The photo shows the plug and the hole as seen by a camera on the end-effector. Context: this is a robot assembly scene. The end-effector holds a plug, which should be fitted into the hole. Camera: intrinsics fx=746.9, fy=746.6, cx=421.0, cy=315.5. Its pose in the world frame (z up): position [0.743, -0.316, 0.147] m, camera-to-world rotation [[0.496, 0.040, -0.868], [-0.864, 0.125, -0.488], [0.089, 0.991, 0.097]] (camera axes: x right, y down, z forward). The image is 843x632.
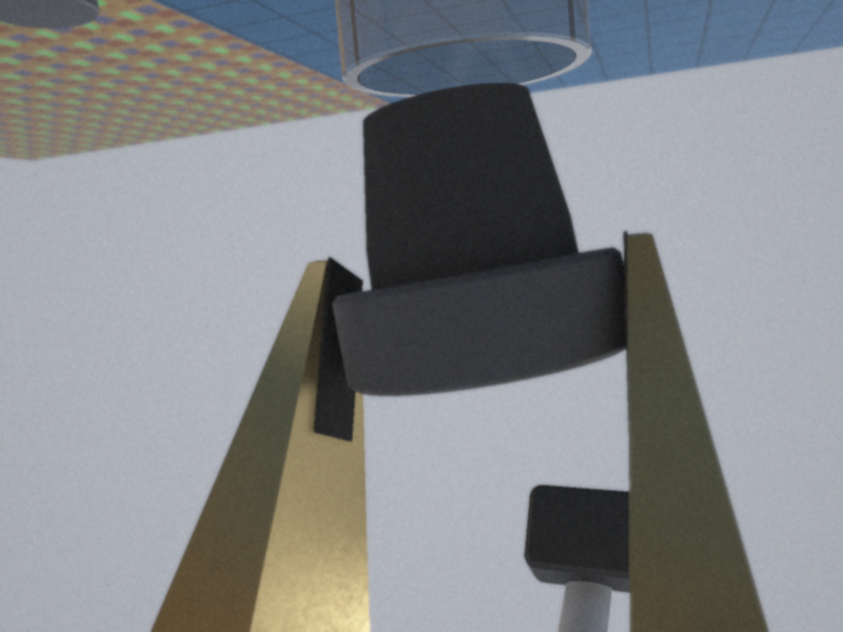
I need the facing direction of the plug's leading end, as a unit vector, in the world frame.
[-0.08, 0.06, -1.00]
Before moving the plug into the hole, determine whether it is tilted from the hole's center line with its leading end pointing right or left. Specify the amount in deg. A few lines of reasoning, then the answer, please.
Leading end at (445, 108)
30 mm back along its center line: (477, 293)
If it were straight, that would be at (461, 295)
The difference has a component of 16.7 px right
At about 6.17 px/mm, that's 16.7 / 6.17 = 2.7 mm
Its back end leans asin(2.7 / 30) = 5° that way, so its leading end points left
So: Left, 5 degrees
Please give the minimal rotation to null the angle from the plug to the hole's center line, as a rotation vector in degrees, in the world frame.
[-3, -4, 0]
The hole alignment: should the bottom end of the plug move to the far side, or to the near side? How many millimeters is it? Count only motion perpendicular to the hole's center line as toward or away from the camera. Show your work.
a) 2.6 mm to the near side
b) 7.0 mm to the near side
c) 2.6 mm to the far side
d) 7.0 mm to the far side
Leading end at (445, 108), hole at (465, 71)
Gap along the axis ≈ 4.9 mm
Pushed straight in, it lands at (442, 77)
Its miss has a component of 3.6 px to the far side
Scale that way ≈ 1.4 px/mm
Offset = 3.6 / 1.4 = 2.6 mm
So: a
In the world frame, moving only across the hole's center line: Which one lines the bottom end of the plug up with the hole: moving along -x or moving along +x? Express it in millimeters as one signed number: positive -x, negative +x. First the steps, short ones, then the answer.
Move right ≈ 3.7 mm, along [0.55, -0.84, 0.00]
Move to the far side ≈ -2.6 mm, along [-0.84, -0.55, 0.00]
x: 3.7 × 0.55 + -2.6 × -0.84 = 4.2 mm
So: -4.2
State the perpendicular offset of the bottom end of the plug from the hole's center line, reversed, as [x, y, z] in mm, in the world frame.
[4.2, -1.6, 0.0]
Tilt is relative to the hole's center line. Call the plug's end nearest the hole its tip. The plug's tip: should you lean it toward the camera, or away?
toward
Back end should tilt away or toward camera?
away
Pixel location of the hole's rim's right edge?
(575, 59)
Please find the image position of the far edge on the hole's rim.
(465, 92)
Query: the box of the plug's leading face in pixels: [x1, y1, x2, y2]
[362, 82, 529, 130]
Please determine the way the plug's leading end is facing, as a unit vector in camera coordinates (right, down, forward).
[-0.18, -0.98, -0.06]
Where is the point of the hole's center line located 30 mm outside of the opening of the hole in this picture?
(481, 264)
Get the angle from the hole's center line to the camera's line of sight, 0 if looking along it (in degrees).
78 degrees
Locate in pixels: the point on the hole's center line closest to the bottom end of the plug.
(468, 103)
